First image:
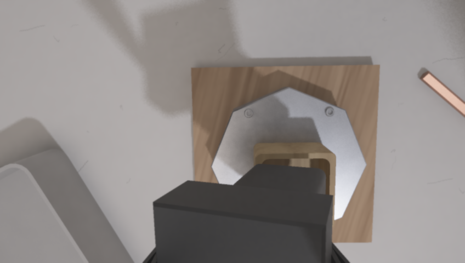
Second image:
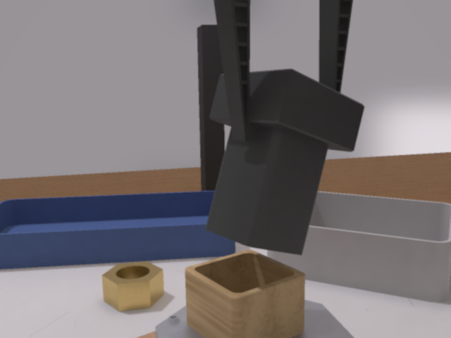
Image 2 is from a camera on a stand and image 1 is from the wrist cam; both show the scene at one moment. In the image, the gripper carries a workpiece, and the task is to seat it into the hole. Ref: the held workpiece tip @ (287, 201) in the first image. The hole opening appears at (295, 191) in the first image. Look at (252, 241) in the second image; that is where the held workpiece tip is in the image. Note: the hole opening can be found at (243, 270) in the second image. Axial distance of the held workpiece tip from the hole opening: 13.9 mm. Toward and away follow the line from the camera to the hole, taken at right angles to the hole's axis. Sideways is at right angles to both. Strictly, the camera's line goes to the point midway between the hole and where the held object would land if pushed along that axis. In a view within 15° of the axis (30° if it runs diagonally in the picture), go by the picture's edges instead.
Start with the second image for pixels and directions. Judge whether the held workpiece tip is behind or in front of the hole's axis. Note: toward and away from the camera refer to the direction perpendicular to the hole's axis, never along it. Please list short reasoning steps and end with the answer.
The second image: leading end at (252, 241), hole at (243, 270)
The first image: leading end at (287, 201), hole at (295, 191)
Let g be the gap along the axis, d the offset away from the second image's camera, and s the offset to the right in the second image
s ≈ 4.7 mm
In the second image it looks 14.3 mm out along the axis: 0.92 g + 0.39 d = 14.3
In the first image it looks -5.7 mm across the axis (right is positive): -0.89 d - 0.45 s = -5.7
Solving: g = 13.8 mm, d = 4.0 mm
Final answer: Behind
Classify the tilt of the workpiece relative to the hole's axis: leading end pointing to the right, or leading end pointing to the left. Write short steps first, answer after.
Leading end at (252, 241)
50 mm back along its center line: (276, 146)
If it were straight, that would be at (252, 144)
The difference has a component of 25.1 px to the right
At about 2.01 px/mm, that's 25.1 / 2.01 = 12.5 mm
Its rear end leans asin(12.5 / 50) = 14° that way, so its leading end points to the left
Final answer: Left
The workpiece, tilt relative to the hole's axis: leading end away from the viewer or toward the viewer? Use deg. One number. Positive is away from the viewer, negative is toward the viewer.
-13
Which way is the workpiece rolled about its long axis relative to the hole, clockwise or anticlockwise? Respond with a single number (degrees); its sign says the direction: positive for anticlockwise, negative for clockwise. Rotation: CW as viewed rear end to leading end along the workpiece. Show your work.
Across its leading end, its midline runs from (223, 237) to (279, 246)
Matched to the hole, that would run from (223, 237) to (279, 246)
So it's rolled about 0°
Final answer: 0
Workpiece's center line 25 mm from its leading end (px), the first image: (276, 220)
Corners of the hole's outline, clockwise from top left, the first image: (261, 159), (330, 158), (328, 223), (261, 224)
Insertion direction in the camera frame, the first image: [0.01, -0.15, 0.99]
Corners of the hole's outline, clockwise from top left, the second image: (191, 268), (249, 251), (298, 273), (236, 294)
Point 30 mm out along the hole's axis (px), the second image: (243, 213)
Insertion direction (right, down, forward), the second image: [0.02, 0.98, 0.18]
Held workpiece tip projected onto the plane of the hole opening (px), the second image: (253, 267)
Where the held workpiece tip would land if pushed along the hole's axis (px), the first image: (284, 192)
